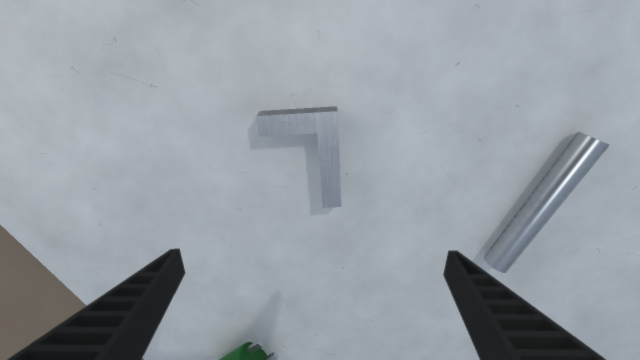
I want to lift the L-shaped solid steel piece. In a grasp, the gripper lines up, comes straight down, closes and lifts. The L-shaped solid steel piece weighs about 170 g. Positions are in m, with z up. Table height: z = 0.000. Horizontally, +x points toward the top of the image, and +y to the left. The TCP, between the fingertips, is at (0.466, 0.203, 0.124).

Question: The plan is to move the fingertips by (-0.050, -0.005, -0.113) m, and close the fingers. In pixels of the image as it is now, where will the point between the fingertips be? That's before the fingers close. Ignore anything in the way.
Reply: (324, 215)

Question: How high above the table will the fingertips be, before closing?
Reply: 0.011 m

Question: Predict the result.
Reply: The fingers miss it, and close on air.

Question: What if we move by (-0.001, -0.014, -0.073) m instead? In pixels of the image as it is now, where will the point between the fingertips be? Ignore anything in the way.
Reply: (341, 180)

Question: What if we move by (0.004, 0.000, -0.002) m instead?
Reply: (313, 250)

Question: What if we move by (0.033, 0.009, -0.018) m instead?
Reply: (291, 164)

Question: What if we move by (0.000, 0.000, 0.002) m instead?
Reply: (313, 264)

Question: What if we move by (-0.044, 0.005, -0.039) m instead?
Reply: (307, 277)

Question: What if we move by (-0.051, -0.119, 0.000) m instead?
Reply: (576, 352)

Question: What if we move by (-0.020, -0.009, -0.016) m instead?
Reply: (334, 273)

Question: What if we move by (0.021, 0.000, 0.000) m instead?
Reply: (313, 215)
